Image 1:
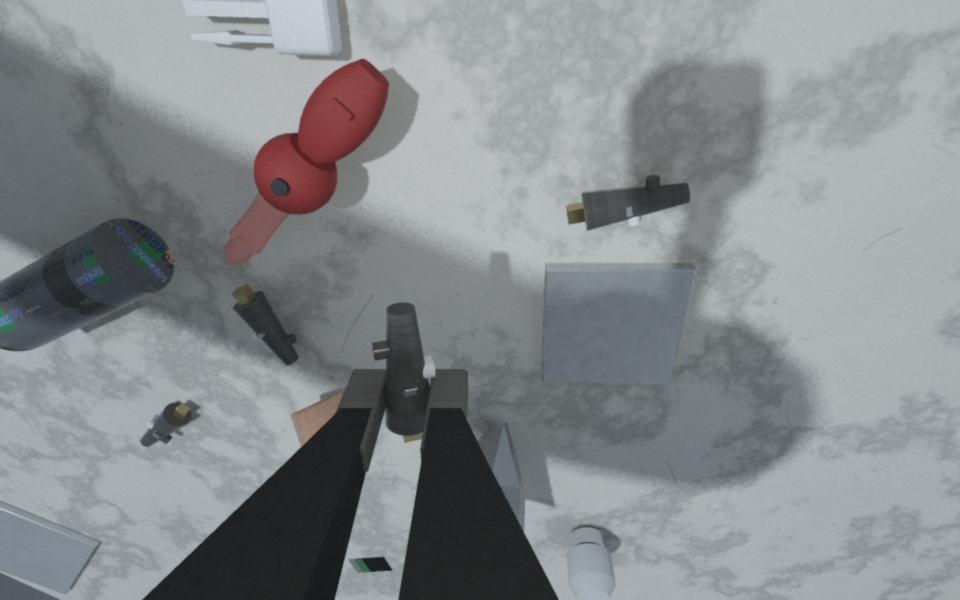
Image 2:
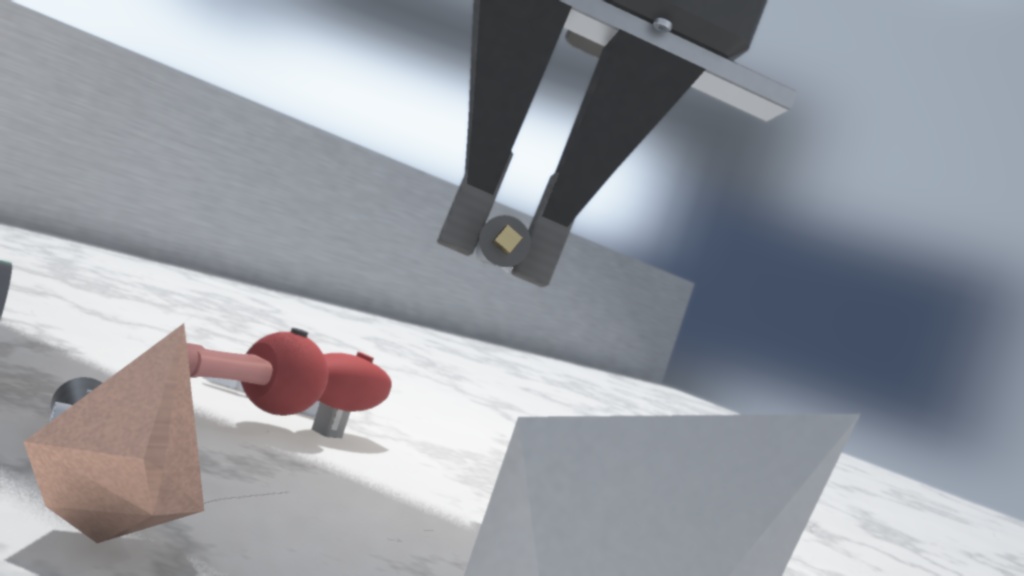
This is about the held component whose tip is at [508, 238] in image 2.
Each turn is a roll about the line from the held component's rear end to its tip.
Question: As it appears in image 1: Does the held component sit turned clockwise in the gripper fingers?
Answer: no
